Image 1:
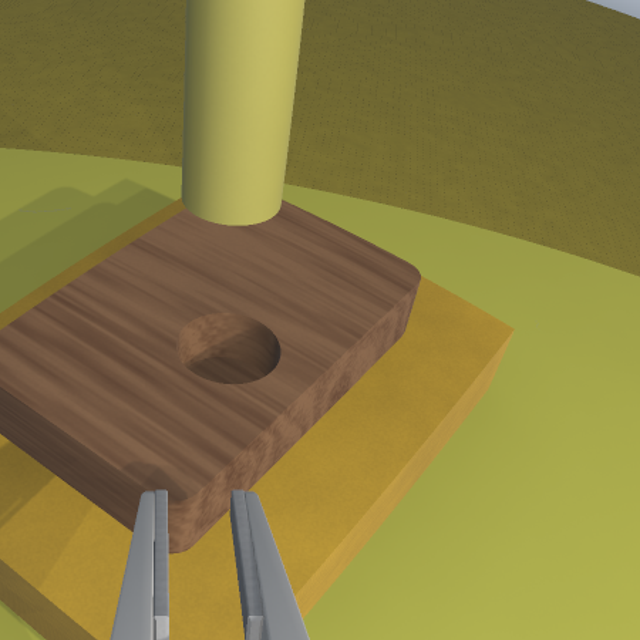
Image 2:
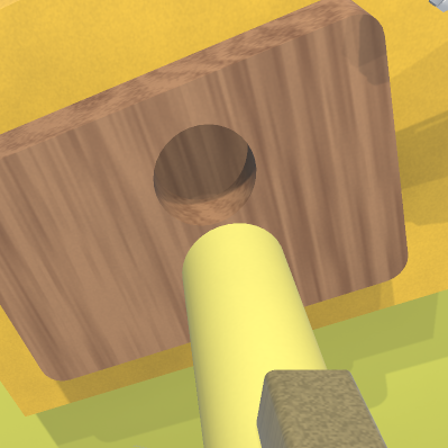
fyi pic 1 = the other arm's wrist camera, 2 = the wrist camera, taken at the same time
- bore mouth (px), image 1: [228, 346]
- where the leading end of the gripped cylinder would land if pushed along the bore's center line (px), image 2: [212, 183]
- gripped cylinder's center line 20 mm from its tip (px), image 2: [248, 331]
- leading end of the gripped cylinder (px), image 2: [233, 271]
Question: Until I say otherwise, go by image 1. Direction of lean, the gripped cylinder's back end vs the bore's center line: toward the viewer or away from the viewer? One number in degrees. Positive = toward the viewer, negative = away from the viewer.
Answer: 0
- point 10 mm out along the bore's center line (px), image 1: [231, 315]
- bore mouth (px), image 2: [204, 177]
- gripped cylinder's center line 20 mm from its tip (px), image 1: [237, 111]
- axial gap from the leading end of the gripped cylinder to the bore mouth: 41.8 mm
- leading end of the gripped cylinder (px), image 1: [231, 198]
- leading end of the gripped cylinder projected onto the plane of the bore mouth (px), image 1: [218, 345]
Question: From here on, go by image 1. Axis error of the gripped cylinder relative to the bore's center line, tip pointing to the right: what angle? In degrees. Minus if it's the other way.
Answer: 0
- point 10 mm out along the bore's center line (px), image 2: [208, 195]
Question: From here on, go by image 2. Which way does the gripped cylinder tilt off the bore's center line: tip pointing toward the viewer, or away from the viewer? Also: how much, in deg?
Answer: 0°
